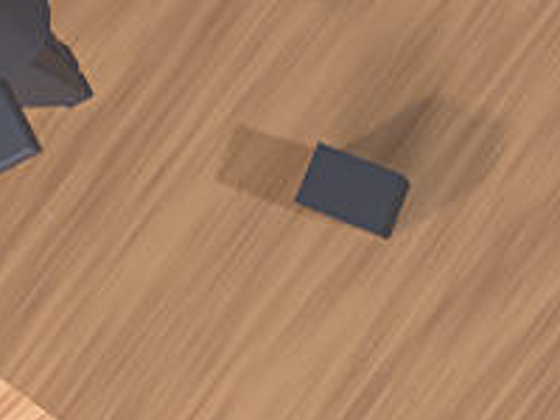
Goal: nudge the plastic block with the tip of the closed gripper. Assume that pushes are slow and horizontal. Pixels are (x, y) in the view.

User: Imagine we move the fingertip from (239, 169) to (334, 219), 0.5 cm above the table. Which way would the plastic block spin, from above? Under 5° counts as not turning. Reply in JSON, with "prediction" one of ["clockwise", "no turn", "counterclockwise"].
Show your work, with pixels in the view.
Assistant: In the view, it goes mostly right.
The center of mass is at (355, 192). Projected to the push's height, it's at (359, 195).
The push's line passes below the center of mass.
Pushing right, below the center of mass, turns it counterclockwise.
Answer: {"prediction": "counterclockwise"}
